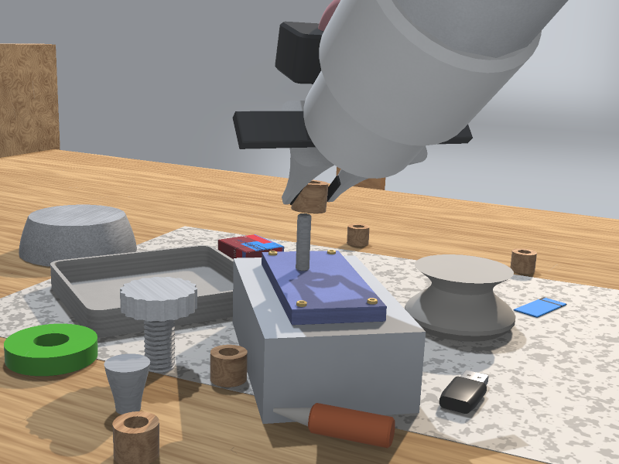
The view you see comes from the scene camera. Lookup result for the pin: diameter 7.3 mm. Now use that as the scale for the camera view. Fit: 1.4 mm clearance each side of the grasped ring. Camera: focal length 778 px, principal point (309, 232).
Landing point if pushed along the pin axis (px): (308, 214)
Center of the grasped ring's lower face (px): (308, 210)

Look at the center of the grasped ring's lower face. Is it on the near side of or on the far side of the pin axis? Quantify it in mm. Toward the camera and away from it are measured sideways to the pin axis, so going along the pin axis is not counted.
Hard to tell from this view: probably between 6.0 mm to the near side and 4.0 mm to the far side. A closer look or another angle would help.

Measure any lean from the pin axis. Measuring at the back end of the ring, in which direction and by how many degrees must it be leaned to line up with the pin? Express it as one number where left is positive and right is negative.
+3°

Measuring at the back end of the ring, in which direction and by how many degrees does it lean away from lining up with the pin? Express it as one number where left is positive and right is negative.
-3°
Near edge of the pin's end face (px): (304, 215)
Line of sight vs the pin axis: 77°
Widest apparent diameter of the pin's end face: 11 px
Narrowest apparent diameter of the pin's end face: 3 px
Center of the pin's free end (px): (304, 214)
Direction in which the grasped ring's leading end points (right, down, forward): [-0.09, 0.98, 0.20]
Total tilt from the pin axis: 4°
